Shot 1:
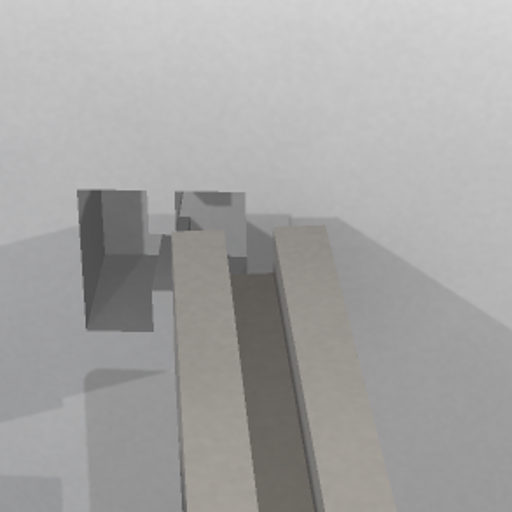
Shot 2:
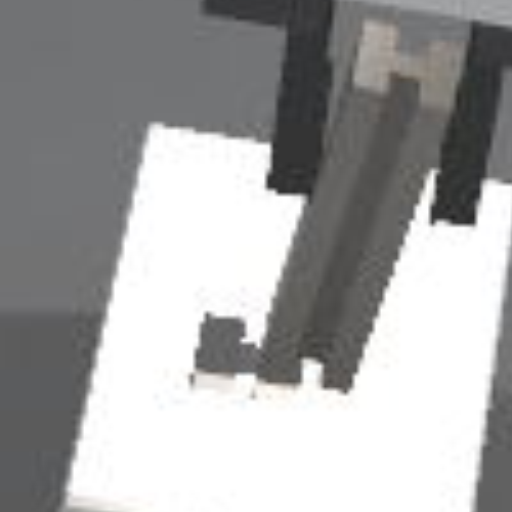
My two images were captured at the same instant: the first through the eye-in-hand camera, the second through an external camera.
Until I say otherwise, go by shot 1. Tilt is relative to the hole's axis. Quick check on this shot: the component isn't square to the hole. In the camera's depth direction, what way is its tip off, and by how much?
Away from the camera, 3°
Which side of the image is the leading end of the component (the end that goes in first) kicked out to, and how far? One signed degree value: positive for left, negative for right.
7°
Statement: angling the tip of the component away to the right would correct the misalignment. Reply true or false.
true
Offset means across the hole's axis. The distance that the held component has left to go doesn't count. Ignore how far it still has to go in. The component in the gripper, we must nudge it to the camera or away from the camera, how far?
Away from the camera, 1 mm.
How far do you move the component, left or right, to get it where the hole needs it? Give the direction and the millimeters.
8 mm left
